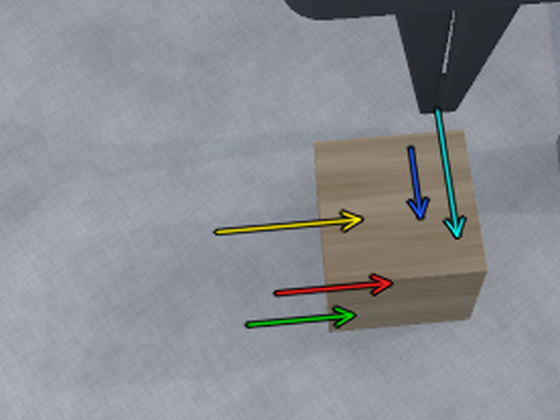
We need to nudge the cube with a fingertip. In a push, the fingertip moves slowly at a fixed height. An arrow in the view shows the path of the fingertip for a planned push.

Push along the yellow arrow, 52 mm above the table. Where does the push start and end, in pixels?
From (216, 232) to (359, 219)

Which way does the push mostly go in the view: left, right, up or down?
right

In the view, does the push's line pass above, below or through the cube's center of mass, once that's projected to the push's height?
Through it

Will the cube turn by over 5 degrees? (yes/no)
no
